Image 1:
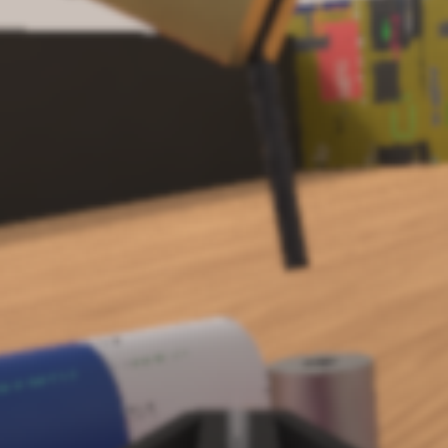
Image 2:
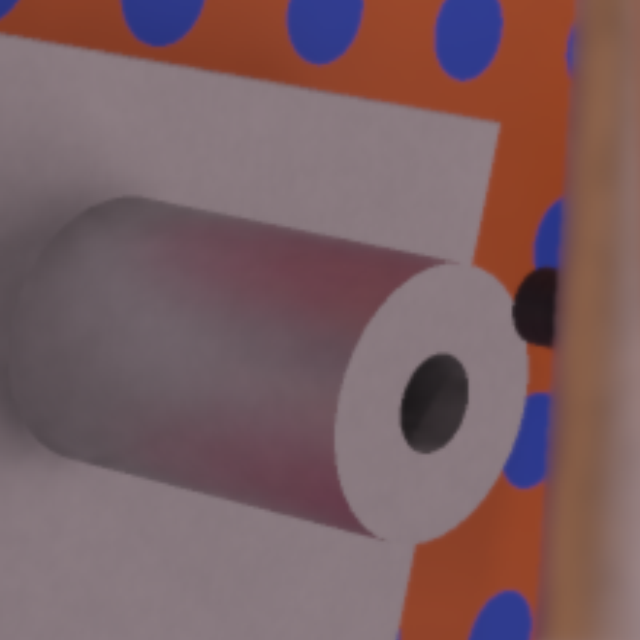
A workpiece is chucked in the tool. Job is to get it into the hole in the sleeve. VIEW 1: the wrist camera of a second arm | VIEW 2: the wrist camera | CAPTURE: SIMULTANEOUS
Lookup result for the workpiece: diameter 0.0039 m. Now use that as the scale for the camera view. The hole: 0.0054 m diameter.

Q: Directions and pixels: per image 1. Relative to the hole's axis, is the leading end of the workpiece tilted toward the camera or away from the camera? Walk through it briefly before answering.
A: If it were straight, the workpiece would be seen about 83° from end-on
It's seen about 89° from end-on
Its tail end leans 89 - 83 = 6° away from the camera, so its leading end points toward the camera
Answer: Toward
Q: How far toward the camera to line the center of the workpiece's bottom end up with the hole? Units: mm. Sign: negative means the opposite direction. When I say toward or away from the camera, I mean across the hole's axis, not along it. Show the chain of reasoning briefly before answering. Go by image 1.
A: Image 1: leading end at [297, 270], hole at [320, 362]
Image 2: leading end at [536, 304], hole at [434, 403]
Let g be the gap along the axis, d the offset away from image 1's camera, and s the offset to the right in image 1
s ≈ -2.3 mm
In image 1 it looks 13.5 mm out along the axis: 0.98 g + 0.18 d = 13.5
In image 2 it looks -5.8 mm across the axis (down is positive): -0.71 d - 0.7 s = -5.8
Solving: g = 11.9 mm, d = 10.4 mm
Answer: 10.4
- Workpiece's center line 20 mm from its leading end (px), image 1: [272, 130]
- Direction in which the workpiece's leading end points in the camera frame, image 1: [0.18, 0.97, 0.13]
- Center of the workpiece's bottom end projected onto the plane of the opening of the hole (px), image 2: [355, 266]
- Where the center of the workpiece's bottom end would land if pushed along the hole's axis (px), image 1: [303, 350]
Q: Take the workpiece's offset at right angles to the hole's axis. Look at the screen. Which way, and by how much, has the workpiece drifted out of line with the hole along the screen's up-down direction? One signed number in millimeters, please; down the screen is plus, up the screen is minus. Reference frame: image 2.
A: -5.9 mm
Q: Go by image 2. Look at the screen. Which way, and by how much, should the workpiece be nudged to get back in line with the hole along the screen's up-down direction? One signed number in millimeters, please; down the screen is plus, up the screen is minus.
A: +5.9 mm
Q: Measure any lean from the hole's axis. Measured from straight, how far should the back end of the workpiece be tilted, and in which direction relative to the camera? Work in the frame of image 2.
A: 8°, away from the camera
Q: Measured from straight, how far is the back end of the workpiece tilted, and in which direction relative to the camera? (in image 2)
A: 8°, toward the camera
